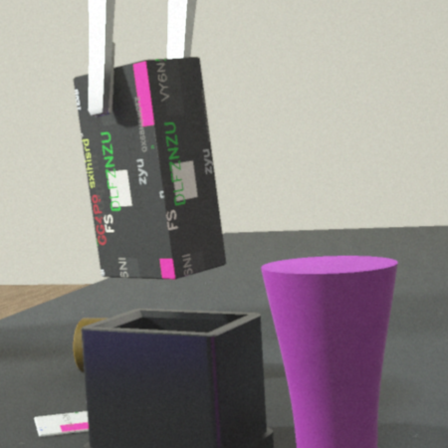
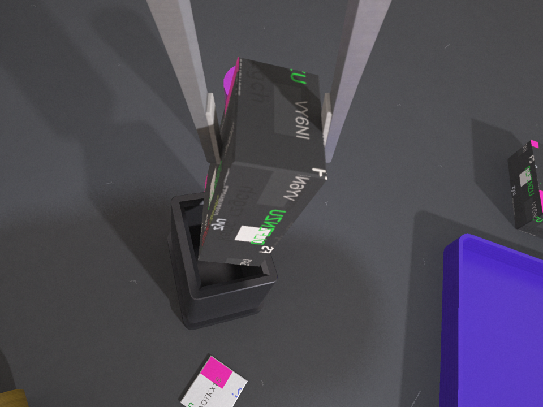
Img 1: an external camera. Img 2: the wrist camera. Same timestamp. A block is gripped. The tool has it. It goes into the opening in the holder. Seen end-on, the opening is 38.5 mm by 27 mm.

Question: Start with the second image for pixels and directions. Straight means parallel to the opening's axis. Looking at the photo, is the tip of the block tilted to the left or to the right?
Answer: To the left.
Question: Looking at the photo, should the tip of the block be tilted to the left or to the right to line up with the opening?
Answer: To the right.
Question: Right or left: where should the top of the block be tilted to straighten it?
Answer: left
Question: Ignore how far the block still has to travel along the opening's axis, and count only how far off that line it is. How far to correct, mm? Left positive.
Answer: 1.6 mm
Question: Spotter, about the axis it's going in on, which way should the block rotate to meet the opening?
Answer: Counterclockwise
